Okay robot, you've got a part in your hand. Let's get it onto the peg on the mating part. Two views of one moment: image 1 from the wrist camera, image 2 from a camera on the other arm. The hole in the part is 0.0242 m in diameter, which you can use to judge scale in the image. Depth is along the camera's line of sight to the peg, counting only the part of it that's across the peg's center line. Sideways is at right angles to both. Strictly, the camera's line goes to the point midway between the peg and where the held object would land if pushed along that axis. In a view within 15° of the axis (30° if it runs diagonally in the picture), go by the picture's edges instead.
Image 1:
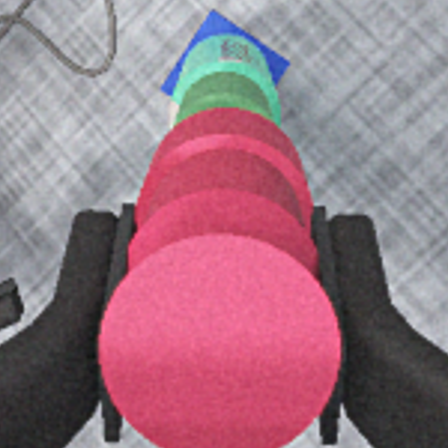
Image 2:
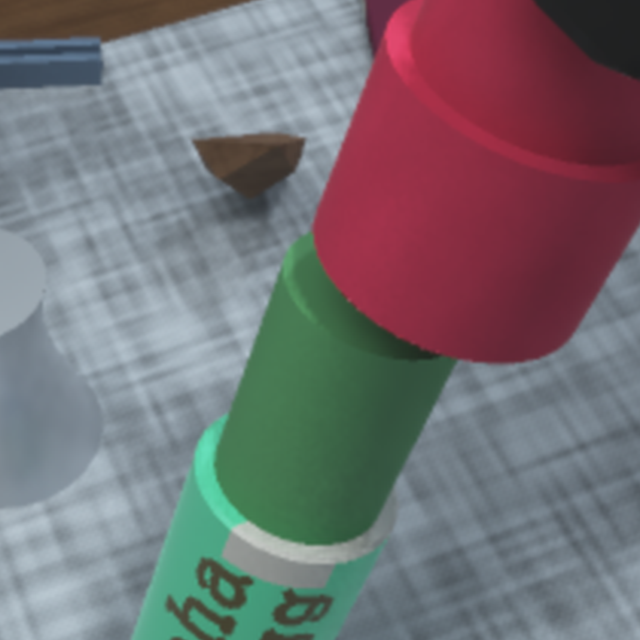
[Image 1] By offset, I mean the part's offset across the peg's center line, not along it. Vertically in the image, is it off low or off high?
Low
